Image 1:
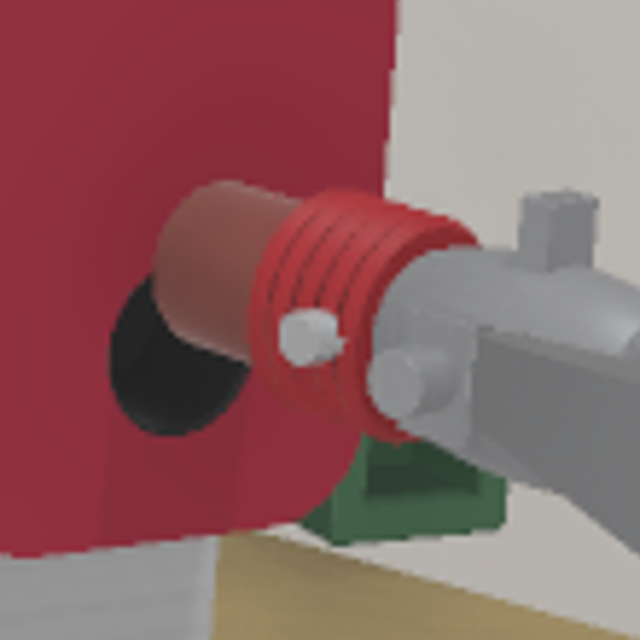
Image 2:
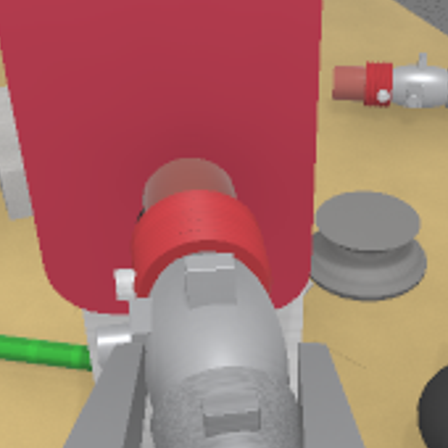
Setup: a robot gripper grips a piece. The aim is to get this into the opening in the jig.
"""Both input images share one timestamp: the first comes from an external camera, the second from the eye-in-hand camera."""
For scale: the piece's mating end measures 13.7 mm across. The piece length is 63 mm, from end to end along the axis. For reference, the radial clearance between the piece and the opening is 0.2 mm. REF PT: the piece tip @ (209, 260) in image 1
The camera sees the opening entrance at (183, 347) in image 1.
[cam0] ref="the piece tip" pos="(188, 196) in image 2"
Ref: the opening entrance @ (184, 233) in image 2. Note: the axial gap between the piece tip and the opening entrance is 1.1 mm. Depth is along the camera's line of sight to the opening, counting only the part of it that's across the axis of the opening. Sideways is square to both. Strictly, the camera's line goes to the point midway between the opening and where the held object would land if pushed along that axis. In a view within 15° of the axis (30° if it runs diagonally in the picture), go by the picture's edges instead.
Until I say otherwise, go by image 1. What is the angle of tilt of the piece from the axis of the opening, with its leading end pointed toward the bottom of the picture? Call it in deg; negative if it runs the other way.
4

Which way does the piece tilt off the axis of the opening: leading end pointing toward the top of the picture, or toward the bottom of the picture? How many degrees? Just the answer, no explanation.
down, 4 deg

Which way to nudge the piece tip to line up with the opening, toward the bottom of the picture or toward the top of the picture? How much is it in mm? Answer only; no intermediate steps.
down, 7.4 mm

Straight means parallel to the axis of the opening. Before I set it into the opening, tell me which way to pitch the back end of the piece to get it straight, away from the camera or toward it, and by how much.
Toward the camera by 8°

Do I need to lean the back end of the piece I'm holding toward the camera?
Yes.
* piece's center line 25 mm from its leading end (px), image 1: (444, 338)
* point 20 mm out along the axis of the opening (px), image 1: (338, 418)
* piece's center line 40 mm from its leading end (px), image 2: (219, 382)
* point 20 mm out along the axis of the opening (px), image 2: (174, 316)
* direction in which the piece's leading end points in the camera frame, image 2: [-0.15, -0.62, 0.77]
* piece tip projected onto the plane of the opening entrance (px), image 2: (189, 191)
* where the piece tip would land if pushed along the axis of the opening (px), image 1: (201, 257)
